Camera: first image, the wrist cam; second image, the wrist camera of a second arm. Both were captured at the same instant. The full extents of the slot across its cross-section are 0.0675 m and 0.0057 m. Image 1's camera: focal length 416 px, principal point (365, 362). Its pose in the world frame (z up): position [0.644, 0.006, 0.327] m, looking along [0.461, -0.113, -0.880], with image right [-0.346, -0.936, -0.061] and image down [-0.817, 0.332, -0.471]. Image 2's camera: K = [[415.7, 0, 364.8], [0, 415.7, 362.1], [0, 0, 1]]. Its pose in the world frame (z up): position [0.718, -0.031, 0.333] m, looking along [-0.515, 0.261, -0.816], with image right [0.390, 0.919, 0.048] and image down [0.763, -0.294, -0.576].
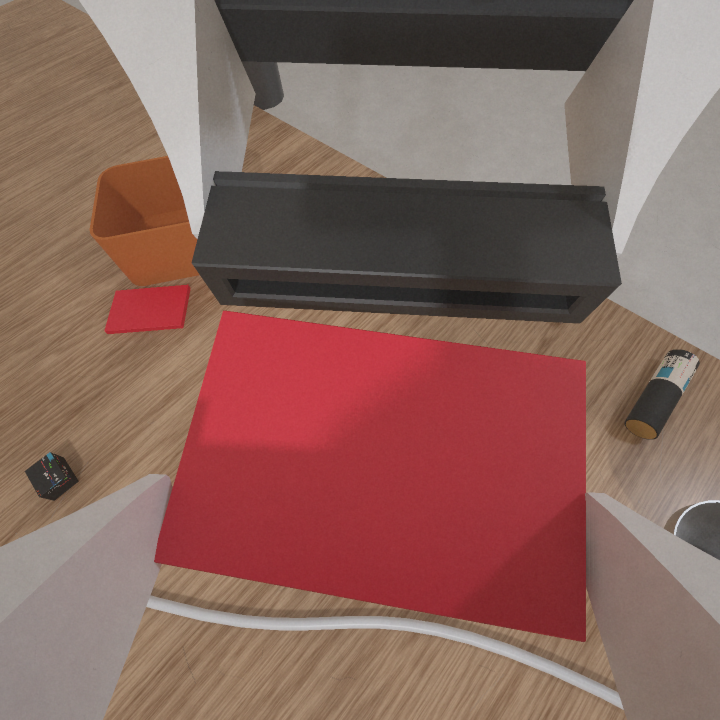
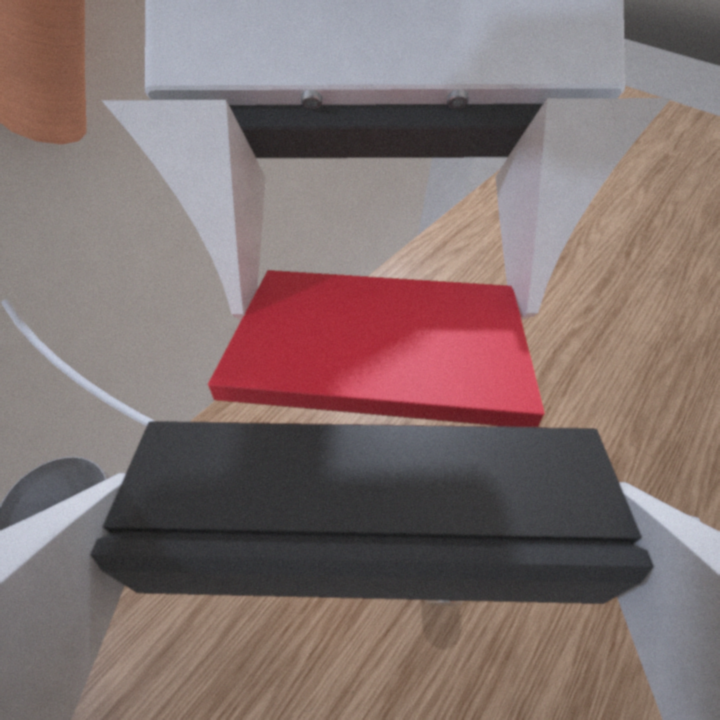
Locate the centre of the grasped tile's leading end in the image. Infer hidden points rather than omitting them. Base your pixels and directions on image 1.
(398, 339)
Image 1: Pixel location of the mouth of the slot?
(399, 296)
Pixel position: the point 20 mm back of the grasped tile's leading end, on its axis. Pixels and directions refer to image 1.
(383, 445)
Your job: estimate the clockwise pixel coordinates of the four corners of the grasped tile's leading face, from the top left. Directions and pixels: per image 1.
(223, 309), (586, 360), (573, 368), (232, 320)
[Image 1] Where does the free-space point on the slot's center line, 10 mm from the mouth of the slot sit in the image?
(397, 343)
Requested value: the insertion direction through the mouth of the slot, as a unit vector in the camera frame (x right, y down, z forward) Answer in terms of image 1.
[0.07, -0.93, 0.36]
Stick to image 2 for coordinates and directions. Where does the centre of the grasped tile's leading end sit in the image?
(370, 407)
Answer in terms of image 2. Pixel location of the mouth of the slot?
(370, 446)
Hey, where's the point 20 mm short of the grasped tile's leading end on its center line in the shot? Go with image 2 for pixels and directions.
(379, 342)
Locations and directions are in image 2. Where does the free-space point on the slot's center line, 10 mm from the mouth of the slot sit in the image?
(371, 402)
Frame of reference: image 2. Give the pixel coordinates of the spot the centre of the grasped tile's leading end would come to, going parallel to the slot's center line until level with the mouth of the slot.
(369, 446)
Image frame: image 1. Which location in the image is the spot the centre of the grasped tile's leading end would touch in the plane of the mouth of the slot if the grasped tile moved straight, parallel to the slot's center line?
(400, 297)
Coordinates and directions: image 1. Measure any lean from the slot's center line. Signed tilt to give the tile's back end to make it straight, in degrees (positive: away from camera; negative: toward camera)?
-3.5°
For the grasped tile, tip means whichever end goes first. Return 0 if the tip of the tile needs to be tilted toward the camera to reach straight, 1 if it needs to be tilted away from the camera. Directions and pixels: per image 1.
1
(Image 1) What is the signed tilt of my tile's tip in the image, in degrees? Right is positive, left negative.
5.5°
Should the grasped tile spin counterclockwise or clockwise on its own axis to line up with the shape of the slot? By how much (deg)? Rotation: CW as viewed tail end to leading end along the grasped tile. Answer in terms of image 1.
0.0°
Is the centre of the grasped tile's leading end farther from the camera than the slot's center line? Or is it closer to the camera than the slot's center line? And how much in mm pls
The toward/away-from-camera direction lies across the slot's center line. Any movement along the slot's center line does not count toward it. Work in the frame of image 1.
0.3 mm farther
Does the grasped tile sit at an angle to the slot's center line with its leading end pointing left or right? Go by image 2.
left
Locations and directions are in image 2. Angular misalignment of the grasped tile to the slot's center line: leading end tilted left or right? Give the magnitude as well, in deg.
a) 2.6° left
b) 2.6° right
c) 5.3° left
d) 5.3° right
c
